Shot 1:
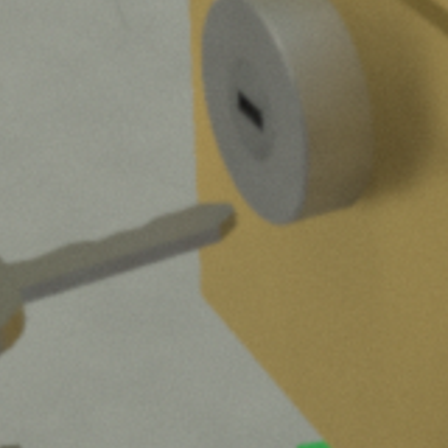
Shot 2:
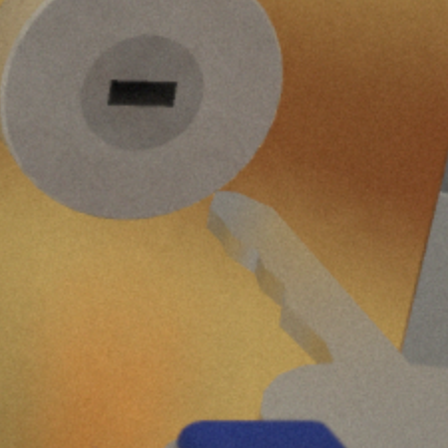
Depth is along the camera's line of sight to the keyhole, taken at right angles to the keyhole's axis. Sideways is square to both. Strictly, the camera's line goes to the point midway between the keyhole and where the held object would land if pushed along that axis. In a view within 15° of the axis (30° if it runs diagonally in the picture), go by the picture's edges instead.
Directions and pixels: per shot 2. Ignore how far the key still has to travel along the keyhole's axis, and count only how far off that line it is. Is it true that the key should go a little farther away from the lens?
No
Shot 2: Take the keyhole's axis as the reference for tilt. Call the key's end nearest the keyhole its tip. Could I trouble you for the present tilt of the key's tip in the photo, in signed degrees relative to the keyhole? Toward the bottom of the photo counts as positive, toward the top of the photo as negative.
-4°
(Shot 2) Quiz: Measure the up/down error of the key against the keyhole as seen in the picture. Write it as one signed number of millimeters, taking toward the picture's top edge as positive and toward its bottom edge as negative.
-2.2 mm
